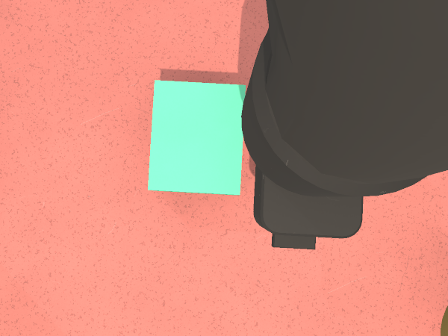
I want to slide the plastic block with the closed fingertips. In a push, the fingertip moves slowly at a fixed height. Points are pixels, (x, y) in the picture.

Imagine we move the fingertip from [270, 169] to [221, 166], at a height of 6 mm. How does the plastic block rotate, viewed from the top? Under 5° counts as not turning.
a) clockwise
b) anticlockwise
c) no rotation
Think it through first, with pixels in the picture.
In the picture, it goes mostly left.
The center of mass is at [198, 141].
The push's line passes below the center of mass.
Pushing left, below the center of mass, turns it clockwise.
Answer: a
